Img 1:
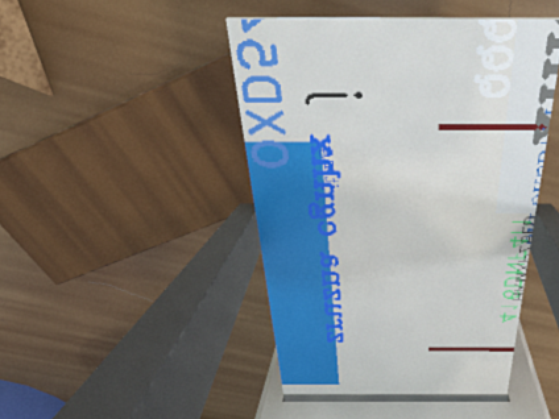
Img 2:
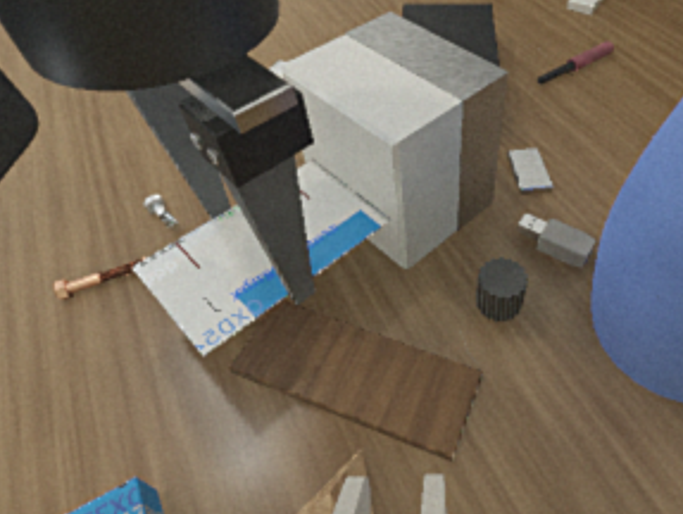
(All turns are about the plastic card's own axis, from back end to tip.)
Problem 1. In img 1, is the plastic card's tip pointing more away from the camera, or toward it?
away
